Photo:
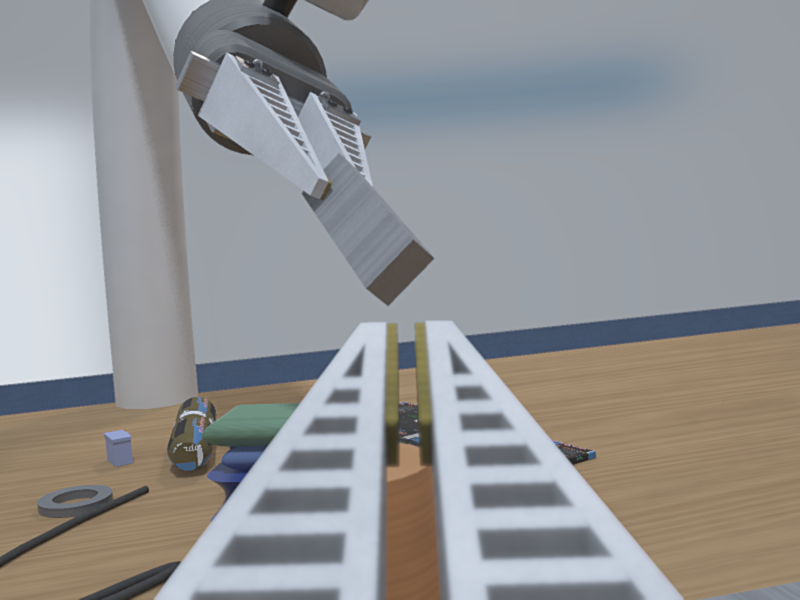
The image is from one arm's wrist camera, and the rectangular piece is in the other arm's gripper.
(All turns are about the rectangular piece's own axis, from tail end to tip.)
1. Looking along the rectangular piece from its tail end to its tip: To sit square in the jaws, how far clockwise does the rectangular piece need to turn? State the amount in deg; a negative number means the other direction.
17

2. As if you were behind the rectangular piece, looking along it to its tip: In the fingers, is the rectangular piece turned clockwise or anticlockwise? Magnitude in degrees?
17 degrees anticlockwise

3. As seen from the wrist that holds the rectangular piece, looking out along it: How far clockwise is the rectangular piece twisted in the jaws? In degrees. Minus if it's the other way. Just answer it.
-17
